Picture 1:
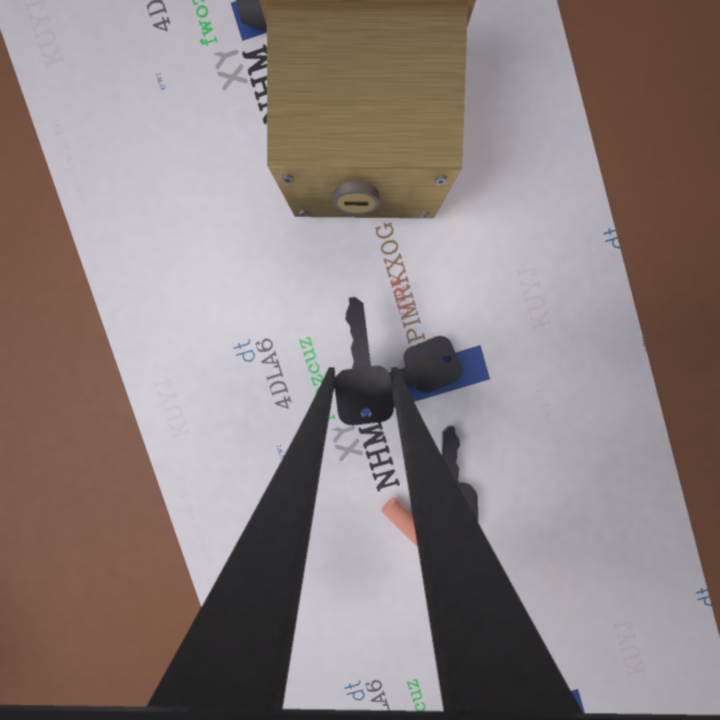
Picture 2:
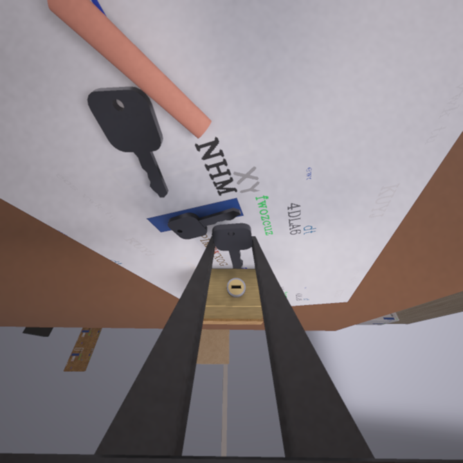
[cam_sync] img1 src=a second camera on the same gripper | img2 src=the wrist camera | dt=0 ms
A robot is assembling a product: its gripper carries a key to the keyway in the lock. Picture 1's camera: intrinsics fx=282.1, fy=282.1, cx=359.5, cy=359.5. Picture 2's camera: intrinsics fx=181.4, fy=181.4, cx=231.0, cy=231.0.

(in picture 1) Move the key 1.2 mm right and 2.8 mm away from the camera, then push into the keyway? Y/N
No. That move goes the wrong way. Swing the key's back end 8 deg left, pivoting on its tip. Move the key 1.2 mm right and 2.8 mm towards the camera. Then slide it straight in.
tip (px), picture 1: [352, 297]
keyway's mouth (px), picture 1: [356, 203]
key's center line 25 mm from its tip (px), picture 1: [359, 358]
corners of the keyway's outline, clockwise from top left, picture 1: [343, 201], [368, 201], [368, 205], [344, 205]
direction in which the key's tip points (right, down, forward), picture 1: [-0.12, -0.99, -0.06]
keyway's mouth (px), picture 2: [236, 286]
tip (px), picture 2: [239, 267]
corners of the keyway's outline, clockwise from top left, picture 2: [231, 285], [241, 285], [241, 288], [231, 288]
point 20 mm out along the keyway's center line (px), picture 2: [236, 278]
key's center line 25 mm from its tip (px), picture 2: [235, 251]
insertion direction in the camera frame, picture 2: [-0.01, 0.60, 0.80]
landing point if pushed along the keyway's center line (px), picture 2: [237, 284]
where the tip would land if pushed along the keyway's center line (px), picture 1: [353, 206]

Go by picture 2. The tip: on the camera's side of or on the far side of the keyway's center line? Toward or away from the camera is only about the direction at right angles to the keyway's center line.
far side
